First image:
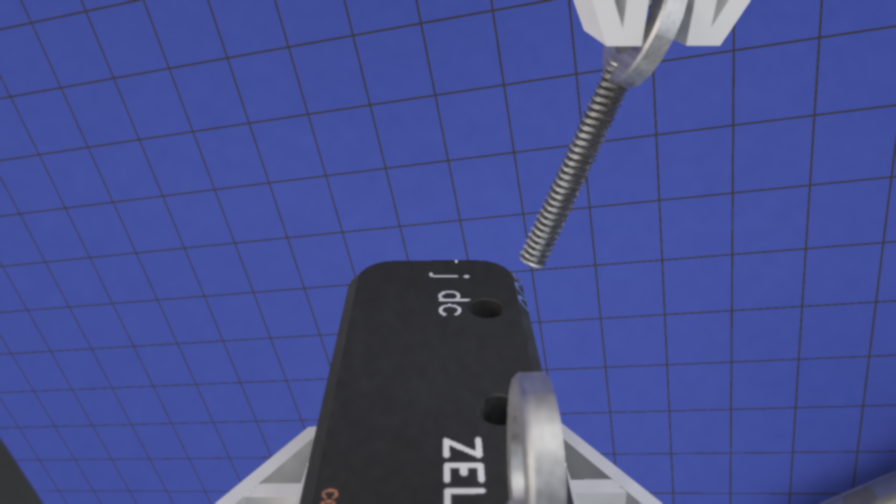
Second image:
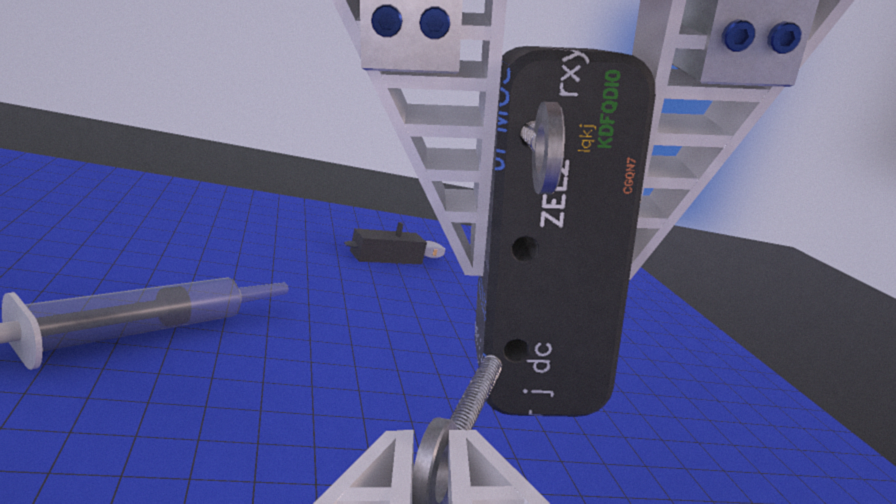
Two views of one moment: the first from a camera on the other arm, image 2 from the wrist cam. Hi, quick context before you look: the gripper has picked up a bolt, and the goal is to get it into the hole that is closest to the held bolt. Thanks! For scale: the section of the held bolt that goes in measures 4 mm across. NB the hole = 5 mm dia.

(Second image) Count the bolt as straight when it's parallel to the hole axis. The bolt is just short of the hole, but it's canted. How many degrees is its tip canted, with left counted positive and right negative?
-18°
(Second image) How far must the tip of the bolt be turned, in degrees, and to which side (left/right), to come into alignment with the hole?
18 degrees, left
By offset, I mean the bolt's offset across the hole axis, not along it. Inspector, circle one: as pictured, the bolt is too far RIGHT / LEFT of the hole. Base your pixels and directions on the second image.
Left
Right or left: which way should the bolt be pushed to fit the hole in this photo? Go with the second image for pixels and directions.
It should be pushed to the right.
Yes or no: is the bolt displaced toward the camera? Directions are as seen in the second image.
Yes
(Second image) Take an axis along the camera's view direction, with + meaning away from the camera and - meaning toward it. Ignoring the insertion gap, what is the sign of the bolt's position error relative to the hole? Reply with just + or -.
-
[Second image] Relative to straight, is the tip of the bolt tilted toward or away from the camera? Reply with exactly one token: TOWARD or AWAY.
AWAY
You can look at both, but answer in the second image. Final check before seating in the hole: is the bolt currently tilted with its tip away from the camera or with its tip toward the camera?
It is tilted with its tip 5° away from the camera.
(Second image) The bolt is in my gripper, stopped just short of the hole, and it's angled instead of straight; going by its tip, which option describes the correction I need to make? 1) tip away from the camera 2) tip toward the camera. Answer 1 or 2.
2
